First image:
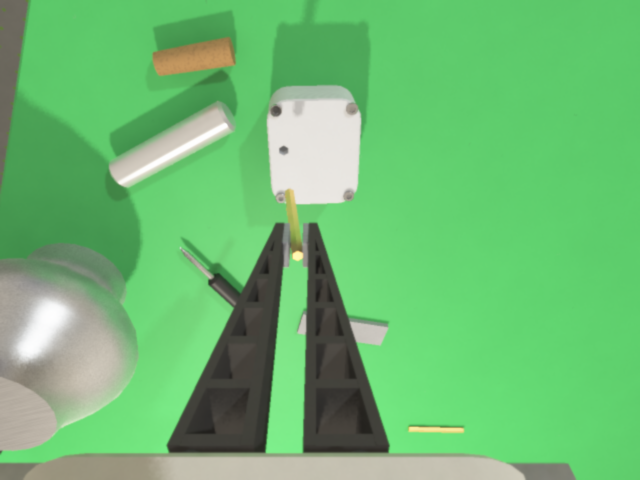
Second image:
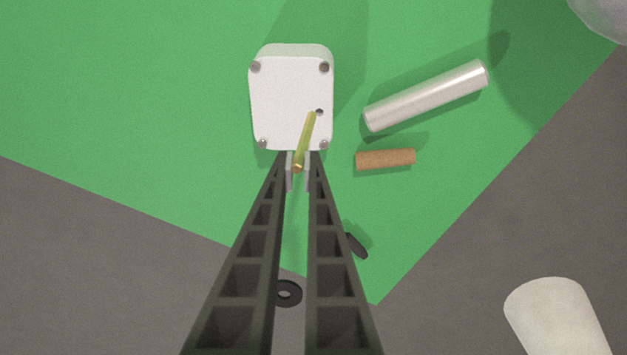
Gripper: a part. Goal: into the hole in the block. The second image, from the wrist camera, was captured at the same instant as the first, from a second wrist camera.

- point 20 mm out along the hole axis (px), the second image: (318, 126)
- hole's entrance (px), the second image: (319, 112)
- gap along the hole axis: 30.0 mm

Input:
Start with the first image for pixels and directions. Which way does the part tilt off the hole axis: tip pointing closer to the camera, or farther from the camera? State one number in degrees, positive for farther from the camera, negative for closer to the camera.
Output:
-0.3
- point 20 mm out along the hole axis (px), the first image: (283, 164)
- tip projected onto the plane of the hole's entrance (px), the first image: (289, 169)
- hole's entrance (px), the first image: (283, 150)
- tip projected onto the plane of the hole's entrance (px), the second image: (314, 94)
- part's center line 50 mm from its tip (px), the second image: (299, 158)

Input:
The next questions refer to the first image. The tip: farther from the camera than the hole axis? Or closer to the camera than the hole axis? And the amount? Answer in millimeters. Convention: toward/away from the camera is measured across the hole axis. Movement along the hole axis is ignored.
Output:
farther, 11.9 mm

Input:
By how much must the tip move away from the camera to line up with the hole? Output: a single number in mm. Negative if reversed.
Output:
-11.9
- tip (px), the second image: (312, 114)
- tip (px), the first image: (289, 192)
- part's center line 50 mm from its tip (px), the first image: (296, 243)
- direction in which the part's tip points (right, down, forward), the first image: [-0.11, -0.55, 0.83]
